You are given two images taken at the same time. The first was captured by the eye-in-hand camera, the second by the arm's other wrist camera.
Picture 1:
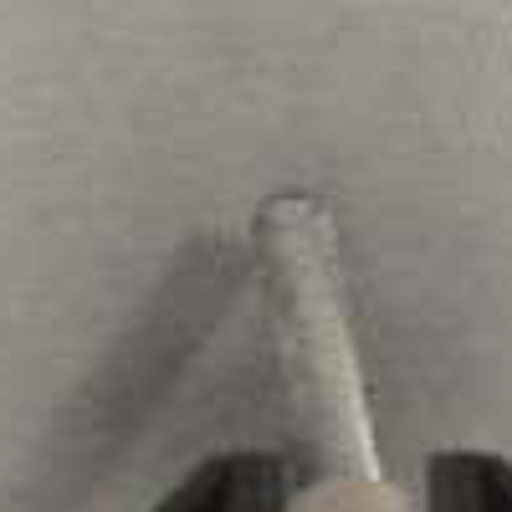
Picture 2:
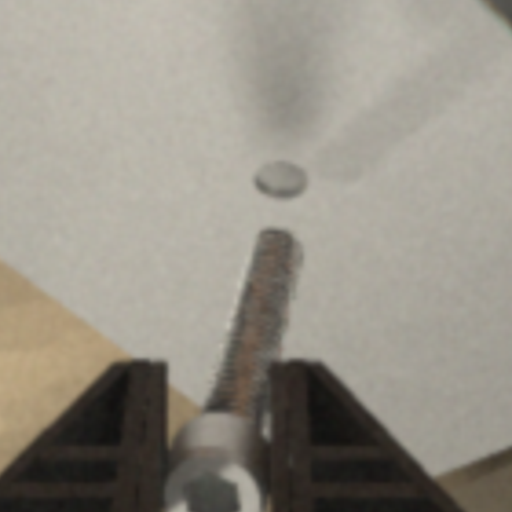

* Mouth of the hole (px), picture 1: [290, 230]
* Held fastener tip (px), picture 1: [292, 230]
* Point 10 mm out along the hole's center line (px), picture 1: [293, 248]
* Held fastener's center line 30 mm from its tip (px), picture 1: [334, 464]
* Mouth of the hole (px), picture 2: [281, 180]
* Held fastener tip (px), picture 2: [277, 249]
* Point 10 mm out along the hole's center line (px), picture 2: [276, 251]
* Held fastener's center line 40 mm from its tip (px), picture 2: [218, 476]
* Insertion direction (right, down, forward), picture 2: [0.07, -0.61, 0.79]
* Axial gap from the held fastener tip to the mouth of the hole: 8.8 mm
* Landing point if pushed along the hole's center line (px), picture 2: [281, 187]
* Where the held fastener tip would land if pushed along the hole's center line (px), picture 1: [290, 215]
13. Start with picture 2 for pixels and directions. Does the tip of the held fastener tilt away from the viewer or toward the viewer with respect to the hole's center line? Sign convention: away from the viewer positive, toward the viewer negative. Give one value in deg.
22
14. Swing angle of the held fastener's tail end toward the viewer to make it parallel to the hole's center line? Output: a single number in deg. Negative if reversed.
-22
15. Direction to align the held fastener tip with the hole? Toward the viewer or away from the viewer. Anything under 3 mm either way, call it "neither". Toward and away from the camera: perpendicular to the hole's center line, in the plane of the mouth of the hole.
neither
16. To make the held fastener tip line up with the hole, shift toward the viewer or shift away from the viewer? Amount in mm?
Toward, 1.2 mm
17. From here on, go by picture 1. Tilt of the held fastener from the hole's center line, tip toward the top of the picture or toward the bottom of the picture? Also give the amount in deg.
Up, 22 degrees
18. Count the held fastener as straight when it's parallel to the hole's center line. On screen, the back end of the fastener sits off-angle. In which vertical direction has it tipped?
Down
